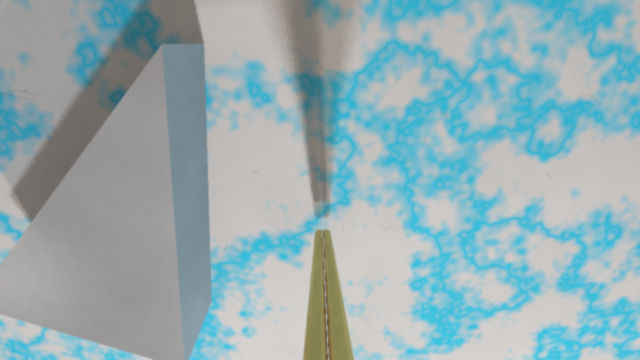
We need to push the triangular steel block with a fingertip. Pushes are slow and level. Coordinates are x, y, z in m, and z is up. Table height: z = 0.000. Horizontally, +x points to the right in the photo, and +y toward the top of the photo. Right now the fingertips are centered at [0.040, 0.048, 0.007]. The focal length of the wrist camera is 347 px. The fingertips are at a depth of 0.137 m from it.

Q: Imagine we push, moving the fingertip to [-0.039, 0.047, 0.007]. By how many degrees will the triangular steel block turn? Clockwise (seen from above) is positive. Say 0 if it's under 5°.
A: 21

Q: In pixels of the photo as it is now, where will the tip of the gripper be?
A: [122, 235]

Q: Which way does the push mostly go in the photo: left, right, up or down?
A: left

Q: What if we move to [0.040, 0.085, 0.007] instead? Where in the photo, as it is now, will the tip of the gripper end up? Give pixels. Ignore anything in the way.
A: [323, 141]

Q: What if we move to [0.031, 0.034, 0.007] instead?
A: [300, 263]

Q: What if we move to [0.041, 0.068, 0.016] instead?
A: [327, 196]

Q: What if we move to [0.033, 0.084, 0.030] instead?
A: [302, 165]

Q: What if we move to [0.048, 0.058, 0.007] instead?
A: [342, 209]

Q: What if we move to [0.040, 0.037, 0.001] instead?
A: [322, 247]
